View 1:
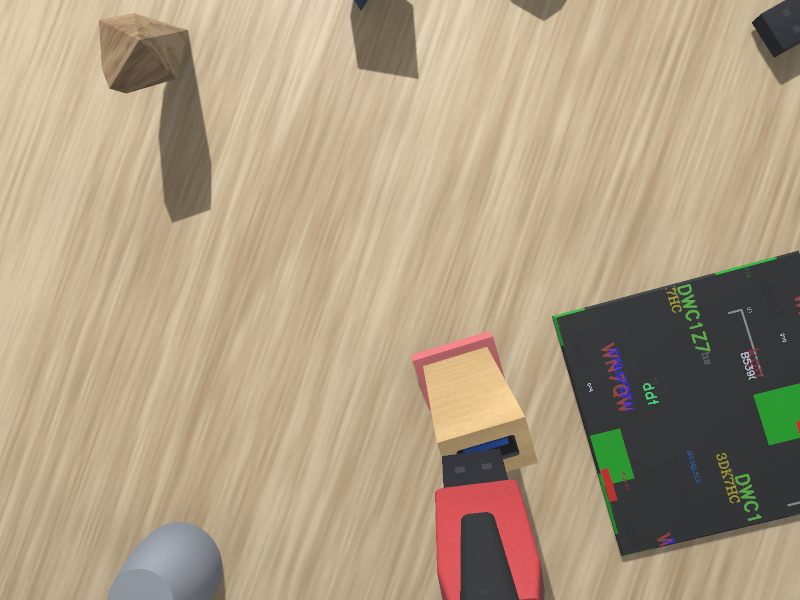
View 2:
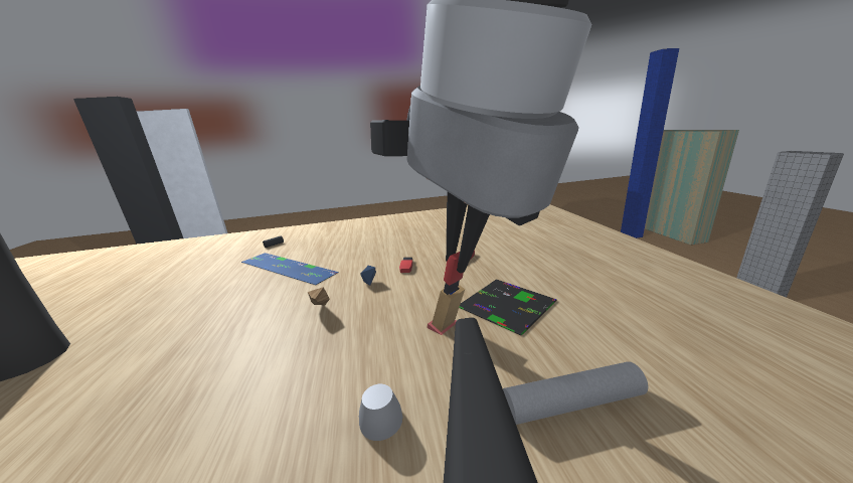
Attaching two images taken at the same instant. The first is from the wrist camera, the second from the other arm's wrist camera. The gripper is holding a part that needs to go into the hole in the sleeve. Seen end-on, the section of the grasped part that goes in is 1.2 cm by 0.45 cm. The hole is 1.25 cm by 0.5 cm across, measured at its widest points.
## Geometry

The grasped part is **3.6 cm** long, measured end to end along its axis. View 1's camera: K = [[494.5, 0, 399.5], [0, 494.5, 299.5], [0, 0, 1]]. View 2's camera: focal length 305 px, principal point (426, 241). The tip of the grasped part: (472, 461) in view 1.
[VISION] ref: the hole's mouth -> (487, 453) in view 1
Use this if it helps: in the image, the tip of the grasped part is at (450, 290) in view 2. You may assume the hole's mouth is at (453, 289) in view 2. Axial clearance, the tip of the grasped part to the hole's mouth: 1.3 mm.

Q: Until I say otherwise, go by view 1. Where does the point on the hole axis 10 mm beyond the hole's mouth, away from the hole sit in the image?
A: (498, 483)

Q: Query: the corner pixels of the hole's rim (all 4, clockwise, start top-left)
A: (455, 451), (514, 434), (520, 454), (462, 471)

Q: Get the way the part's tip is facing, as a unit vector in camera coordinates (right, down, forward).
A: [0.05, -0.27, 0.96]

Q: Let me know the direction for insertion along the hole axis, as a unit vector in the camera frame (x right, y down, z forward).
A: [-0.03, -0.27, 0.96]

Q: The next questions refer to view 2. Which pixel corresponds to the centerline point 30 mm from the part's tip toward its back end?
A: (456, 262)

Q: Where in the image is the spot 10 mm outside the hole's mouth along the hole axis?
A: (455, 280)

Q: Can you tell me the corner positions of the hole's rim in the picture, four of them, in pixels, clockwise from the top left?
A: (445, 291), (455, 285), (460, 288), (450, 294)

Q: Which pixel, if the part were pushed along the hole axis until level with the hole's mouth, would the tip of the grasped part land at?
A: (450, 291)

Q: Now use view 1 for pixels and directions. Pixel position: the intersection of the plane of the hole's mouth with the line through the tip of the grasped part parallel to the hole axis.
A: (471, 457)

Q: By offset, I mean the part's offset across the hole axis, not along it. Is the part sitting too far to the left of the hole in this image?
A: Yes

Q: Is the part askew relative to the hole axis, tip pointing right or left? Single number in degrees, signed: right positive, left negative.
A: 4

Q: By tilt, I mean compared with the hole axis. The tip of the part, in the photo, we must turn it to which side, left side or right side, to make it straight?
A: left

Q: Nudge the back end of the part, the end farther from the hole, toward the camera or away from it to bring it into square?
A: Away from it

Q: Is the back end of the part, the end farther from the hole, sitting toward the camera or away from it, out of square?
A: Toward the camera

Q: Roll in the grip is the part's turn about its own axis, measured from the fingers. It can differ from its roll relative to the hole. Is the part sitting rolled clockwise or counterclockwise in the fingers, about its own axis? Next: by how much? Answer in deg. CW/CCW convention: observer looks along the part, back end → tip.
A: counterclockwise, 1 deg

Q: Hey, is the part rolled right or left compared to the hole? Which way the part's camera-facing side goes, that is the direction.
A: right

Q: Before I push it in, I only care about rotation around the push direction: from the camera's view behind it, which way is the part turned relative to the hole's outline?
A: Clockwise

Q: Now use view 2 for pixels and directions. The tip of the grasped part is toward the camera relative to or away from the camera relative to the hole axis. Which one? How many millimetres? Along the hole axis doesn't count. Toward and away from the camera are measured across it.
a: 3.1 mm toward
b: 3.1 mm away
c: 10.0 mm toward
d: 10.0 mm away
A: a

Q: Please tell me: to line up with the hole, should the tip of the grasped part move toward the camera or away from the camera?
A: away
